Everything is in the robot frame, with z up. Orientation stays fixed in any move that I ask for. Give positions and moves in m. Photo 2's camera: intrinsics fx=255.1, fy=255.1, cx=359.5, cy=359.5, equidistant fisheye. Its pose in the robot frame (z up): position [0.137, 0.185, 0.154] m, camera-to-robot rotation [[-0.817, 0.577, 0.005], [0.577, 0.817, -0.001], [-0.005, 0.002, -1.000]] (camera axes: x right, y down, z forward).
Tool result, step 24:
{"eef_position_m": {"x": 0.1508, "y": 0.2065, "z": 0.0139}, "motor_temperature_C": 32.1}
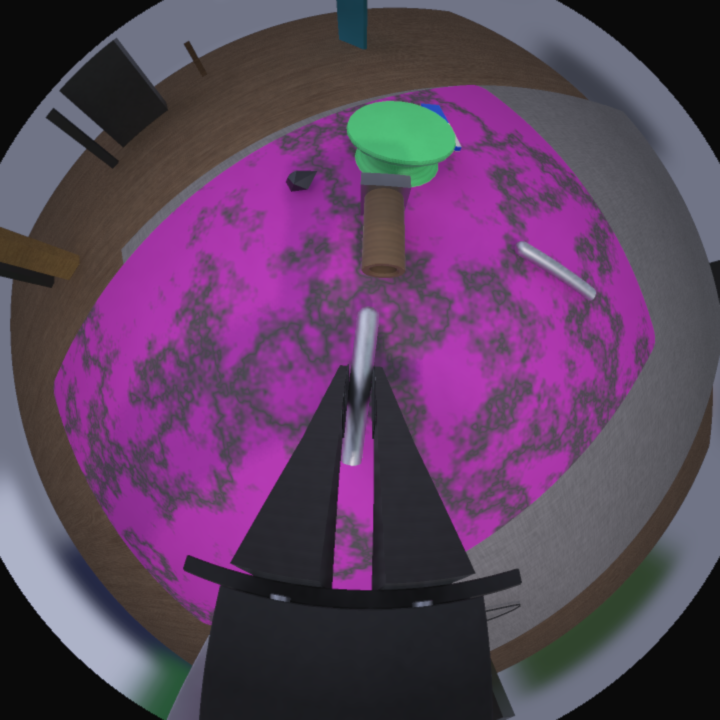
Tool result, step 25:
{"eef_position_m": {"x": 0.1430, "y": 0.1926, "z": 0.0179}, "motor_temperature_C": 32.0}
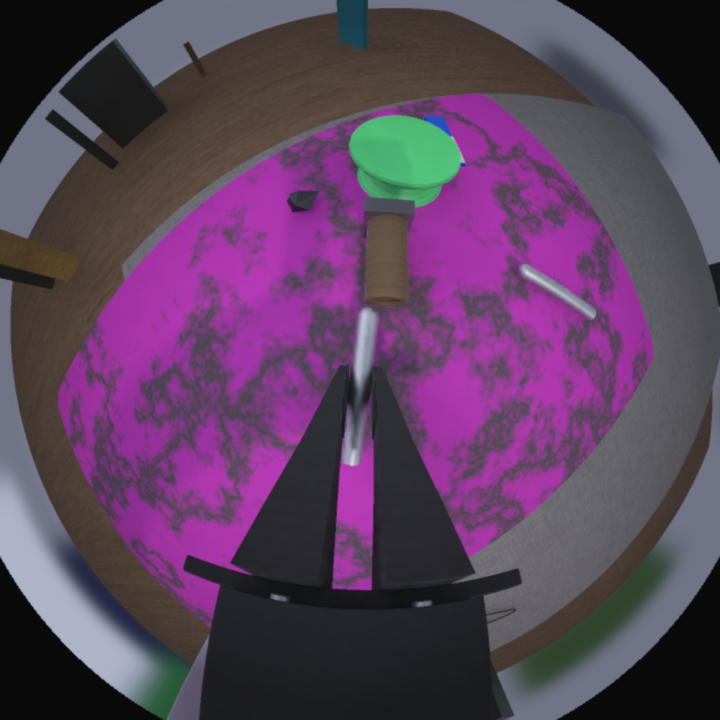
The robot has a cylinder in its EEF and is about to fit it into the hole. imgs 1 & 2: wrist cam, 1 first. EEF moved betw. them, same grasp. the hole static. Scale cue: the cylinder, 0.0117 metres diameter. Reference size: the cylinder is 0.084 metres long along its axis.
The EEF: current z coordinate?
0.0179
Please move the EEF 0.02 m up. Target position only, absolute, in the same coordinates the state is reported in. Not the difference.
{"x": 0.1430, "y": 0.1926, "z": 0.0379}
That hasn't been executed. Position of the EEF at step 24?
{"x": 0.1508, "y": 0.2065, "z": 0.0139}
